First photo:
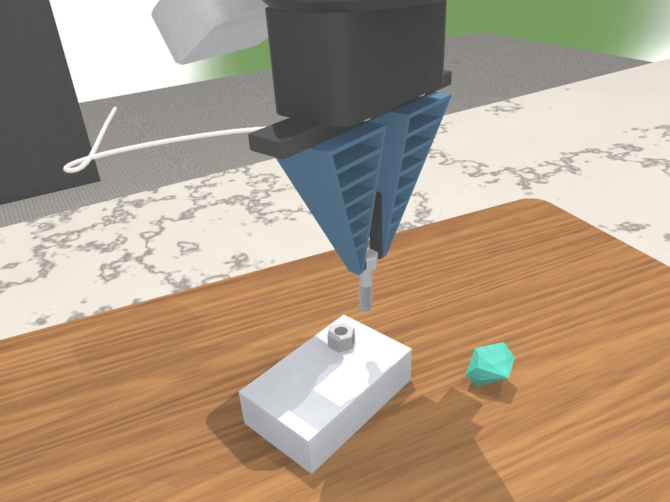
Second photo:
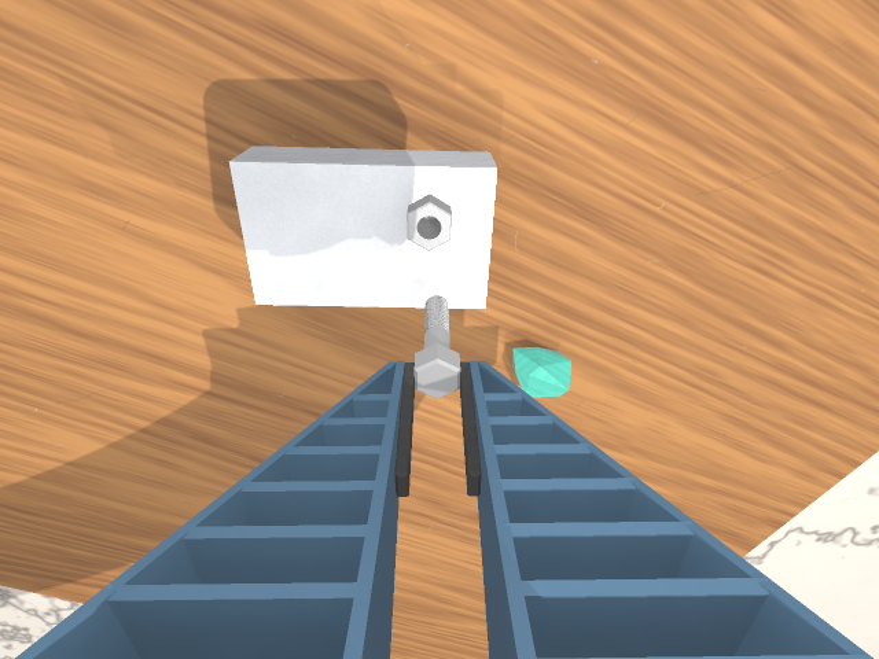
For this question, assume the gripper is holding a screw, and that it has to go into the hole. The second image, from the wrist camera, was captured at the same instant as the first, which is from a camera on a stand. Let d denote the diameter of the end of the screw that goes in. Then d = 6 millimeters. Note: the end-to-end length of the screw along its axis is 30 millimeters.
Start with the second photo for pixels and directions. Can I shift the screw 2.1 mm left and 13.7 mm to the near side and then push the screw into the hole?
No. Swing the screw's rear end 3 degrees to the near side, pivoting on its tip. Then make that move, and push it straight in.

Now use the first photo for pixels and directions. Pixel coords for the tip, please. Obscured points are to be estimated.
[365, 308]

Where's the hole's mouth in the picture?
[340, 330]

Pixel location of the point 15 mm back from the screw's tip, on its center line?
[365, 281]

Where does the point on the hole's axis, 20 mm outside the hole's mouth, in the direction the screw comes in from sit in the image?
[339, 297]

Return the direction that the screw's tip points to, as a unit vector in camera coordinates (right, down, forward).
[0.01, 0.84, 0.55]

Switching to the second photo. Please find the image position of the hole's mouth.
[429, 227]

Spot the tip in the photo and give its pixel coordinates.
[436, 304]

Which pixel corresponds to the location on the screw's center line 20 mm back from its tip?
[437, 351]

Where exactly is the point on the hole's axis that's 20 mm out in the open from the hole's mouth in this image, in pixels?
[428, 256]

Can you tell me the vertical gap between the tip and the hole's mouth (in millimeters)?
18.6

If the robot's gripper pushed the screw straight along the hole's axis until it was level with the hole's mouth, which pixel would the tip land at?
[436, 273]

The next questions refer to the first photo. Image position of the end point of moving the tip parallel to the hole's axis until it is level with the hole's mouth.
[365, 339]
